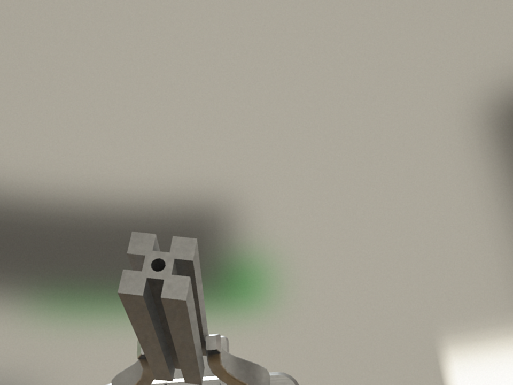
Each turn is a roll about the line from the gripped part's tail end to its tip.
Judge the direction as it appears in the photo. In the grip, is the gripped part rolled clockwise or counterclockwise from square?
clockwise
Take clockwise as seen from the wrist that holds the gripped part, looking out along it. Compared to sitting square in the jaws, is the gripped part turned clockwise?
no
